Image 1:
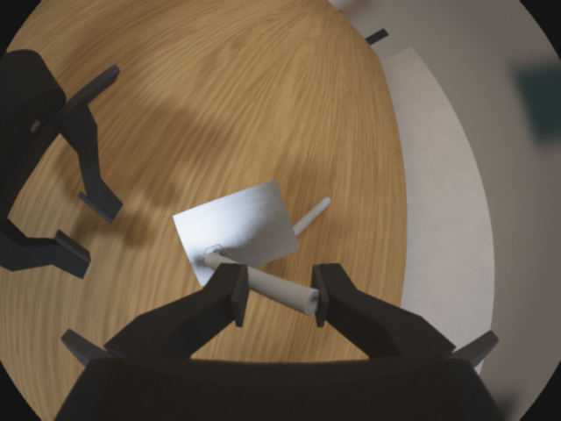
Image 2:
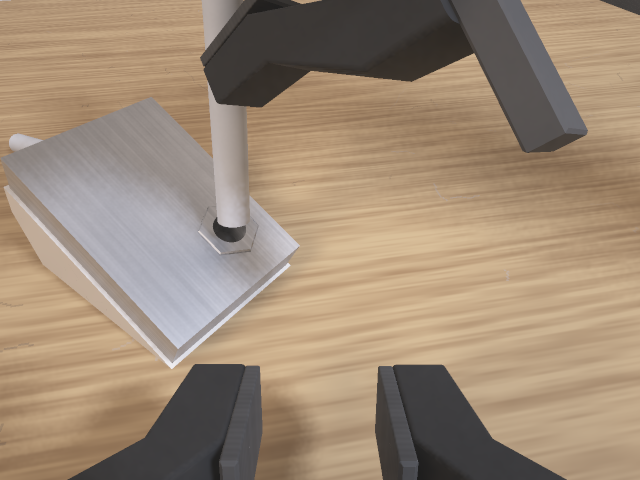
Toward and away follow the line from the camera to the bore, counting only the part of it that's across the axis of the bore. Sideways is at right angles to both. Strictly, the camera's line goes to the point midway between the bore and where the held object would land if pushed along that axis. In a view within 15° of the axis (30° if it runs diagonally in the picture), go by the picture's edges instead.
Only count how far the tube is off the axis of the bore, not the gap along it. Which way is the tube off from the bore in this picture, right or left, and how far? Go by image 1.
Left, 2.8 mm
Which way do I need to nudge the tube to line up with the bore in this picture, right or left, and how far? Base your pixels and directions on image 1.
Right, 2.8 mm
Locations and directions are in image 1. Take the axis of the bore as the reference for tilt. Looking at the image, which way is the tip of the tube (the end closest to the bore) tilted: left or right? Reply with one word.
left
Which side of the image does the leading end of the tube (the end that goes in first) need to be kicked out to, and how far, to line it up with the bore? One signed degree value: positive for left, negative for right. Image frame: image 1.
-29°
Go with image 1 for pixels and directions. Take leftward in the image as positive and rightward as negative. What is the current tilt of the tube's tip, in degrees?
29°
